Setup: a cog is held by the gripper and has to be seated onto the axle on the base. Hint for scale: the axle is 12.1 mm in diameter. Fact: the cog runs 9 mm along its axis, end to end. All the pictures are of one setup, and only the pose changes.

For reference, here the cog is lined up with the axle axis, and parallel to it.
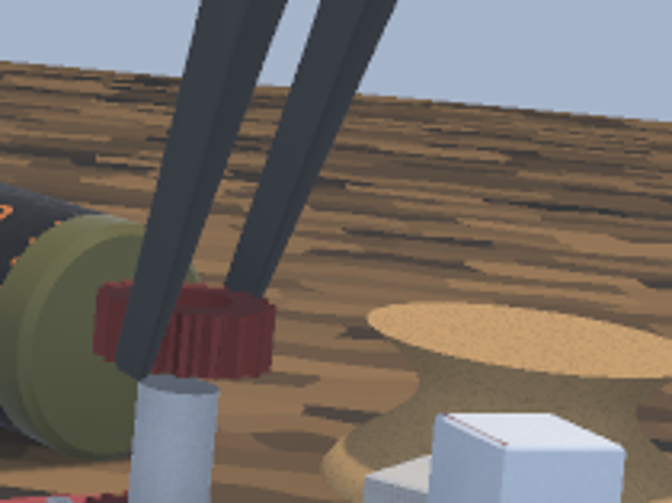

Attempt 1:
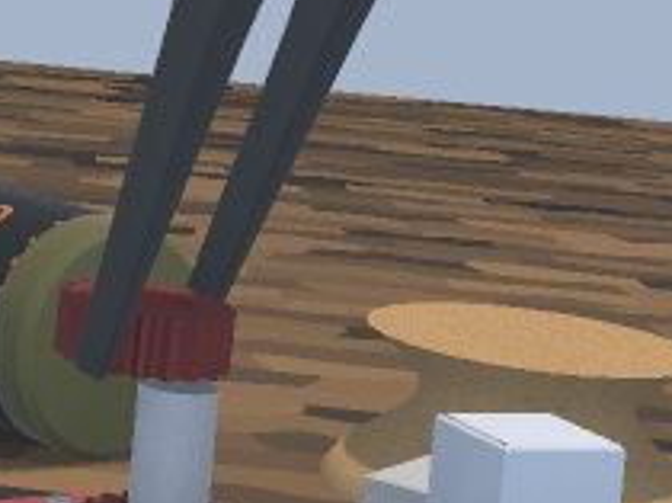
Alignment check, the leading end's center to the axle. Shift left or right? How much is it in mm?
6 mm right
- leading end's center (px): (140, 358)
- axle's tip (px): (178, 384)

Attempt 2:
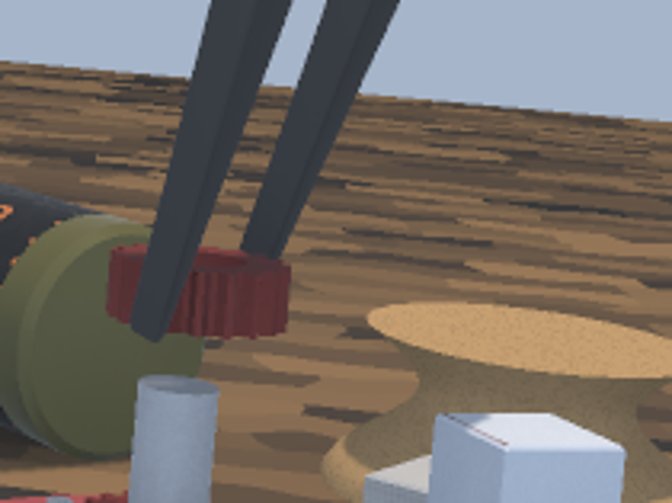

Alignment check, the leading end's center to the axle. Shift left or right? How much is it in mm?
2 mm left
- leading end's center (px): (195, 320)
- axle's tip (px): (178, 384)

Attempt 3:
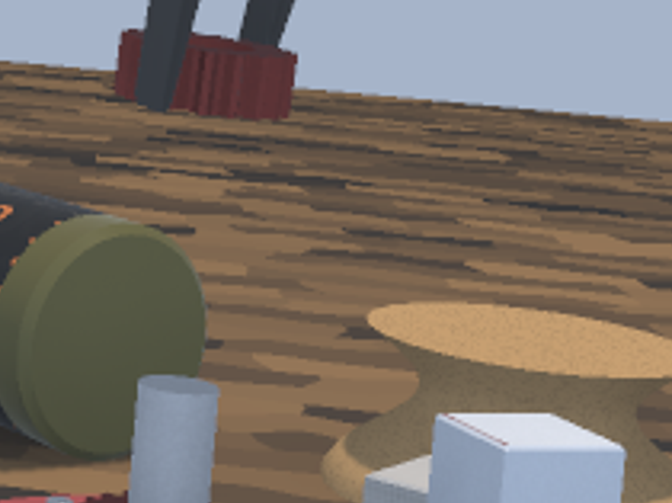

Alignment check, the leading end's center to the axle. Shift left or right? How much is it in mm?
0 mm
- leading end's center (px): (201, 103)
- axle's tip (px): (178, 384)

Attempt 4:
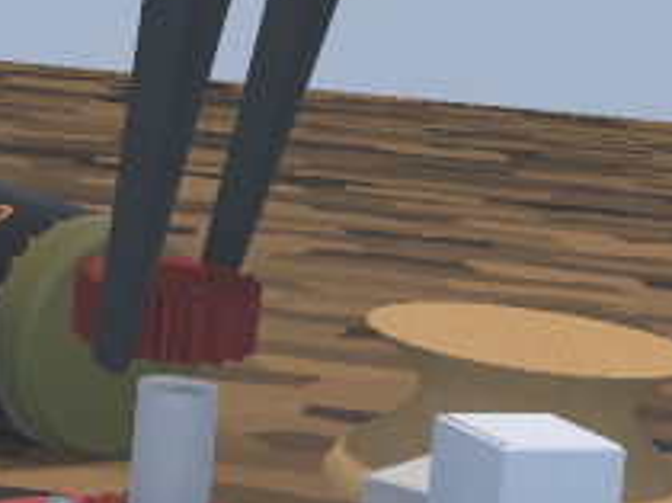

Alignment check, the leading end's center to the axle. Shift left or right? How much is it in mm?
3 mm right
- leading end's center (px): (162, 337)
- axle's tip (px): (178, 384)

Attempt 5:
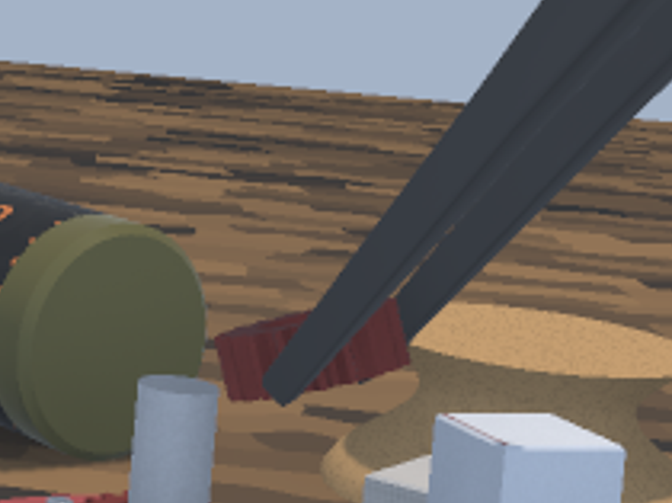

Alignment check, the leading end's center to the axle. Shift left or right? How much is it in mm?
20 mm left
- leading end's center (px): (319, 380)
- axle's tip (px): (178, 384)

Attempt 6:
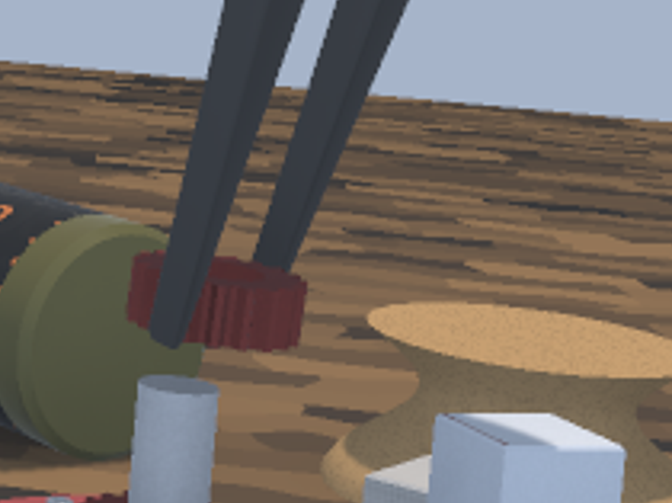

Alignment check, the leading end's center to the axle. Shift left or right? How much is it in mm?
4 mm left
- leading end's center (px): (212, 328)
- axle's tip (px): (178, 384)

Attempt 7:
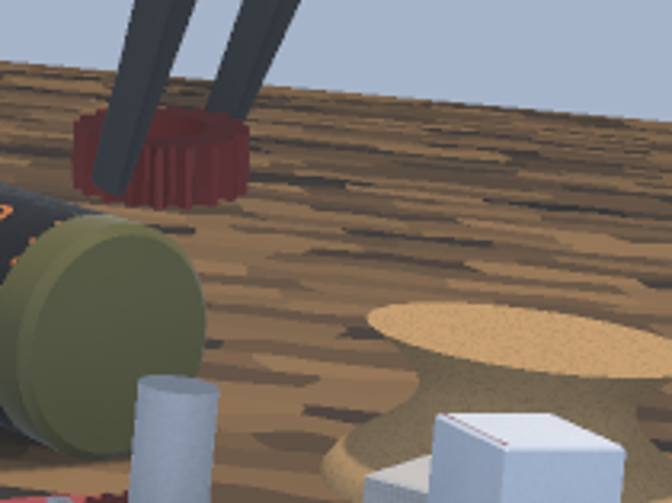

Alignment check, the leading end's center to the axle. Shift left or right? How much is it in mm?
6 mm right
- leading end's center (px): (159, 184)
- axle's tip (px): (178, 384)
